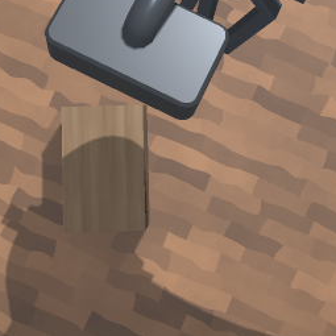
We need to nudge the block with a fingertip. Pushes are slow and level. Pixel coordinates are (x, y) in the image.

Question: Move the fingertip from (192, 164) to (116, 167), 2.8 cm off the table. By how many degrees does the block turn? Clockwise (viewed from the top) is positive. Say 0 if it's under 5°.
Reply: 0
